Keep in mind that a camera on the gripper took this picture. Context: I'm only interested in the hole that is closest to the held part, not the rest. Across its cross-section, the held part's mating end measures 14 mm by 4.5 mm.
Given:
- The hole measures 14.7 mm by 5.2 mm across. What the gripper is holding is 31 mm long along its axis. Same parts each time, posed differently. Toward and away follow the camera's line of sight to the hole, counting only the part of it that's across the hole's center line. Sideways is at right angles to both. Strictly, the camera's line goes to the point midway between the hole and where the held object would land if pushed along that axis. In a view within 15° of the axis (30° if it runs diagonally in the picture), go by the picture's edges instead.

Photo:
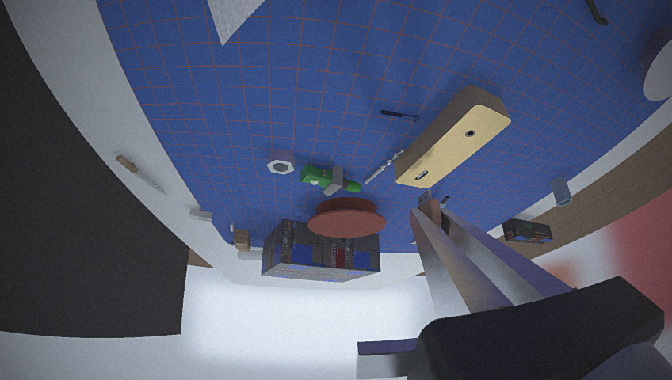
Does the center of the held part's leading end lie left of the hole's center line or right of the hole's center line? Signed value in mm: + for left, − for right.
0
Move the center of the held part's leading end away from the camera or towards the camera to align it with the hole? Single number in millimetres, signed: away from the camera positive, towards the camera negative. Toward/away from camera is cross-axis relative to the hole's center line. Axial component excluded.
0
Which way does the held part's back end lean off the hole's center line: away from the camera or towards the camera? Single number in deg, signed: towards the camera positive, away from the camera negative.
0.0
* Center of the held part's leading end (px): [424, 193]
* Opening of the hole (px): [421, 175]
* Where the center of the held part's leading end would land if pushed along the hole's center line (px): [421, 175]
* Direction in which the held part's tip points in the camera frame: [0.00, -0.89, 0.45]

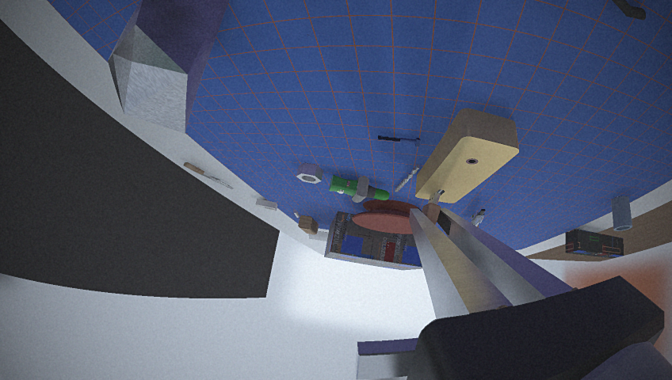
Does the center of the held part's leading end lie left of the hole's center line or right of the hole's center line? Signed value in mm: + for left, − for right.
3
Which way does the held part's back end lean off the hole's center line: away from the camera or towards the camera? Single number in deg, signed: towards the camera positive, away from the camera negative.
-5.1
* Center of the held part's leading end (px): [435, 194]
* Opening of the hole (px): [439, 193]
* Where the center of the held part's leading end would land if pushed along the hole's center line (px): [435, 192]
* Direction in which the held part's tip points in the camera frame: [0.36, -0.92, 0.14]

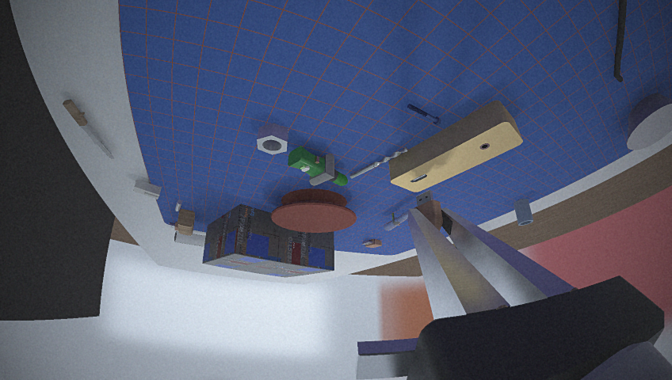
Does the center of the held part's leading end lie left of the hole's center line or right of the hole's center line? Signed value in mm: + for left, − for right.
-2
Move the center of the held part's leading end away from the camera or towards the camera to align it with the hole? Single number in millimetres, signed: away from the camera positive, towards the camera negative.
-4
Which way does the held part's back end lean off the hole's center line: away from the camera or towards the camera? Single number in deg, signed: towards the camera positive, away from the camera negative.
-0.2
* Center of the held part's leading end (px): [424, 193]
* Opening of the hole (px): [419, 178]
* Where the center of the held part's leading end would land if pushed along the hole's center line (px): [422, 180]
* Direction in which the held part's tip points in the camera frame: [-0.01, -0.91, 0.43]

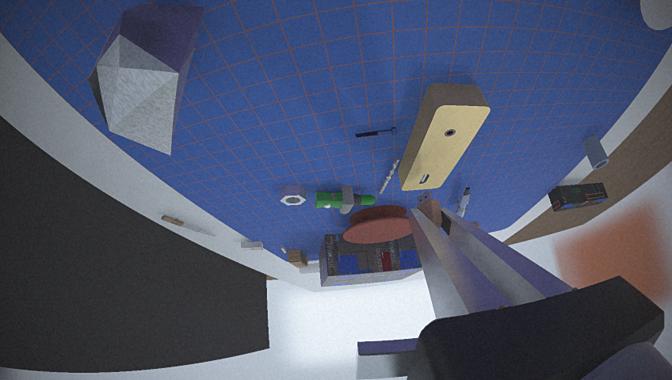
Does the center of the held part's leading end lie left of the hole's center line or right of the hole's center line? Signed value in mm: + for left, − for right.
3
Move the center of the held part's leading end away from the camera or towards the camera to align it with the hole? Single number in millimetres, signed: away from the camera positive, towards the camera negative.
-1
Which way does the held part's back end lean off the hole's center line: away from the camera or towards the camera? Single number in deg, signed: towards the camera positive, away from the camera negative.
2.2
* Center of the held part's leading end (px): [424, 193]
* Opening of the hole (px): [424, 179]
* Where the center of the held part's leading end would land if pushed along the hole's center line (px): [421, 180]
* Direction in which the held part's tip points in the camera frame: [0.00, -0.89, 0.45]

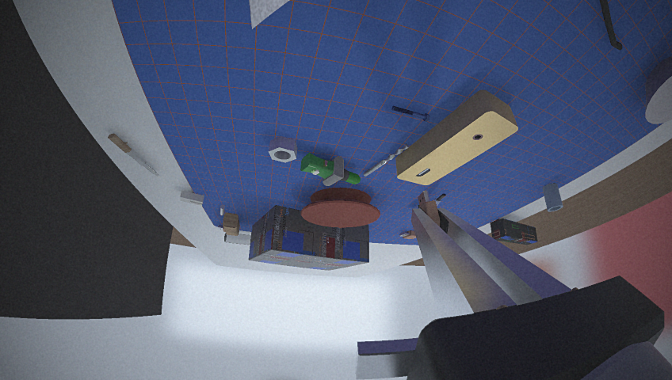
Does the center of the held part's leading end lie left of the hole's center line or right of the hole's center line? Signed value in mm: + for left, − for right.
2
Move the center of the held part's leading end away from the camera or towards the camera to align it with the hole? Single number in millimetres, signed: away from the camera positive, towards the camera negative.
4
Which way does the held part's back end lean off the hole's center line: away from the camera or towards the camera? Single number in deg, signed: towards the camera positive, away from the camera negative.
-6.6
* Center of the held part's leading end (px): [423, 193]
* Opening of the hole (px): [423, 172]
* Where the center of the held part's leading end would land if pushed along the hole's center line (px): [420, 170]
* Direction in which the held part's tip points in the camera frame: [-0.13, -0.93, 0.34]

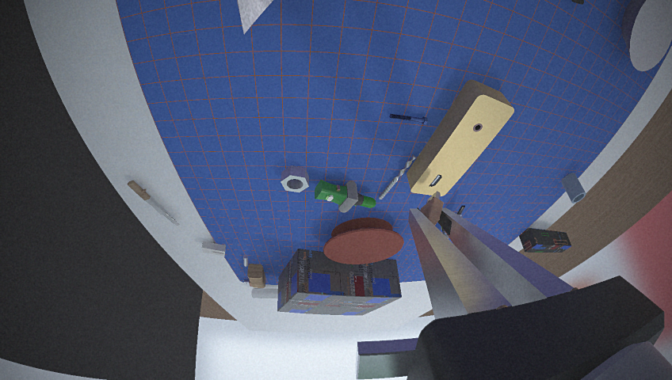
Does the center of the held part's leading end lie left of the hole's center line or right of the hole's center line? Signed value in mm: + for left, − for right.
5
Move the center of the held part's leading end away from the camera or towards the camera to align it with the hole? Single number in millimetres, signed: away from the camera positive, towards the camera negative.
-2
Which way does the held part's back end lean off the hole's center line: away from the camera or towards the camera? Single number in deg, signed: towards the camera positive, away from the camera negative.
13.8
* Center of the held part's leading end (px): [434, 196]
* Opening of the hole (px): [436, 180]
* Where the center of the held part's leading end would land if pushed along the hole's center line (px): [430, 184]
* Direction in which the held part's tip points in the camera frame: [0.43, -0.72, 0.55]
